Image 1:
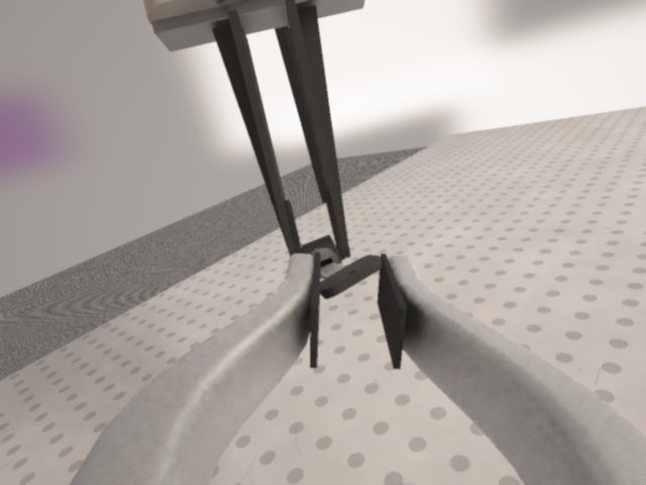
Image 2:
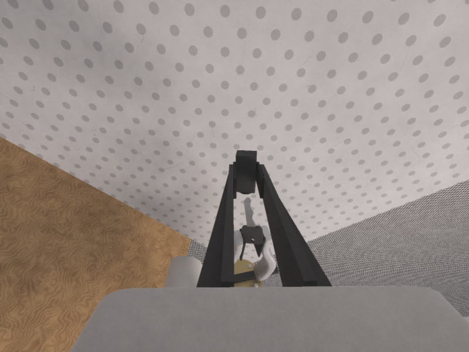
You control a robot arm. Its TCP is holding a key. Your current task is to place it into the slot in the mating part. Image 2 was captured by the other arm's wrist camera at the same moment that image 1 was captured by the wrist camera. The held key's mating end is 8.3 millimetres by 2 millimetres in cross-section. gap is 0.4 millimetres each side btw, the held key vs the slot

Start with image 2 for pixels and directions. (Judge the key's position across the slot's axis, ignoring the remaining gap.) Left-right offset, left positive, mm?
-1.8 mm
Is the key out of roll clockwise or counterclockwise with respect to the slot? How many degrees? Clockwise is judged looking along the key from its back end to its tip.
7 degrees counterclockwise
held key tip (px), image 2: (247, 197)
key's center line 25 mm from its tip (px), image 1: (338, 271)
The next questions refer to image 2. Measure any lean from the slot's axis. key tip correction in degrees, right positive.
7
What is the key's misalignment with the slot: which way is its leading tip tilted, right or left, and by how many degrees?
Left, 7 degrees
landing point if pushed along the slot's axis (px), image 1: (327, 262)
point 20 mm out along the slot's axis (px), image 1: (326, 274)
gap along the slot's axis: 9.6 mm
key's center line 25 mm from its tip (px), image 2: (250, 220)
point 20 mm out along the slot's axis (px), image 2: (245, 206)
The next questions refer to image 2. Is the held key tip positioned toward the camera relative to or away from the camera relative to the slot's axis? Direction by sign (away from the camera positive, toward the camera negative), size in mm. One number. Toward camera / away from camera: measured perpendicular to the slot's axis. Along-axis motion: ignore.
0.2
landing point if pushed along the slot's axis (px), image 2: (248, 189)
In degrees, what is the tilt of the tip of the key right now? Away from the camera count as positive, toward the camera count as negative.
+8°
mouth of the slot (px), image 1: (323, 263)
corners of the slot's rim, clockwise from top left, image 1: (312, 264), (331, 257), (333, 262), (314, 269)
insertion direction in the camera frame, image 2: [-0.02, -0.84, -0.54]
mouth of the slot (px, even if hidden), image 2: (246, 189)
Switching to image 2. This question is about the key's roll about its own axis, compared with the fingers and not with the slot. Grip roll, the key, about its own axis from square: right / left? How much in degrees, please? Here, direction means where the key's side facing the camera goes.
31 degrees left
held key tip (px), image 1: (328, 267)
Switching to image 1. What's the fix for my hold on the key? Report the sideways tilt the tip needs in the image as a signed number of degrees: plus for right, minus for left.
4°
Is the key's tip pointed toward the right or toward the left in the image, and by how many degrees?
Toward the left, 4°
